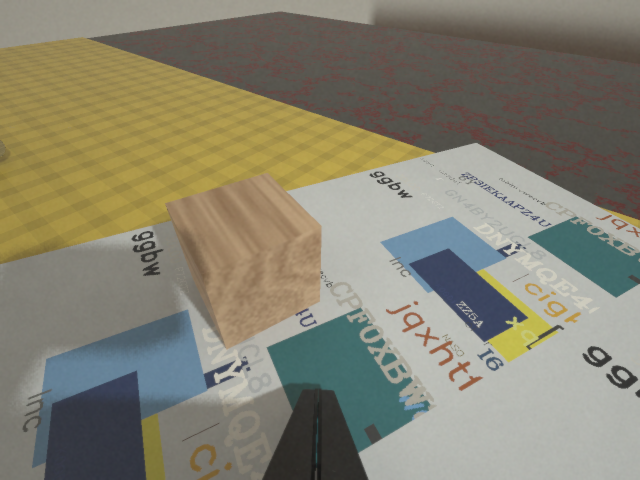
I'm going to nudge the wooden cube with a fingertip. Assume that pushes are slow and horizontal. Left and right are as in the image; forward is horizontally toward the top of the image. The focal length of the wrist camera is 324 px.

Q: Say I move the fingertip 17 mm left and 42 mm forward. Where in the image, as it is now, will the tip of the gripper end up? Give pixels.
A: (280, 296)

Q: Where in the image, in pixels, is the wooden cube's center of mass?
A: (248, 256)

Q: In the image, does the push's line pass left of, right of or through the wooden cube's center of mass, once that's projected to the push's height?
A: Right of it

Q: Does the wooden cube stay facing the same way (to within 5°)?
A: No.
